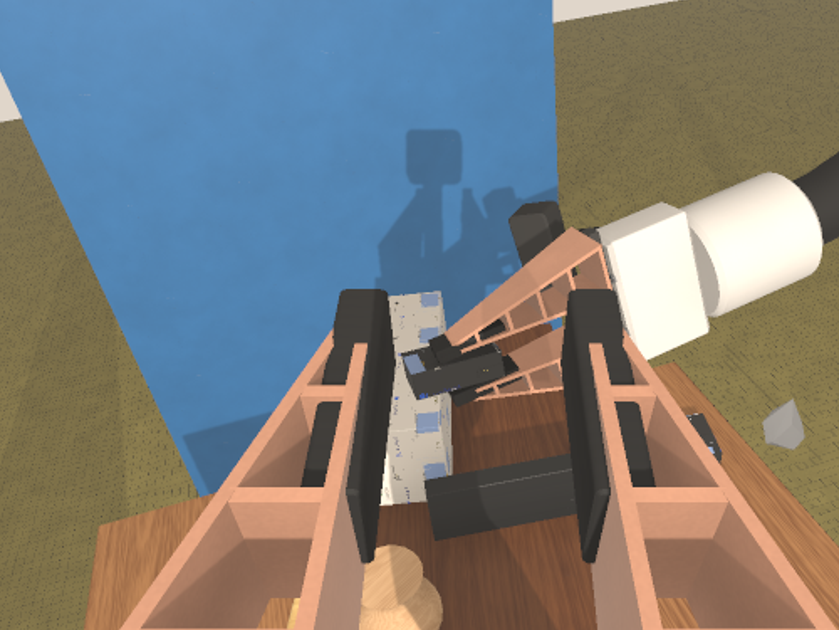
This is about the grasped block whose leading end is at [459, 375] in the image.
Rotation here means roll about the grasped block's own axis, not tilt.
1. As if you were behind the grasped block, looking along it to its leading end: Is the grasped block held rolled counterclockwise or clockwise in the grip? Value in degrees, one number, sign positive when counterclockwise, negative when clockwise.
9
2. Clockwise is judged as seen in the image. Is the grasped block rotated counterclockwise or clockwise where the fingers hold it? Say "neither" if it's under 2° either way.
clockwise
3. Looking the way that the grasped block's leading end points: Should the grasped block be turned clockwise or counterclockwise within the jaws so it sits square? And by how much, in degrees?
9° clockwise
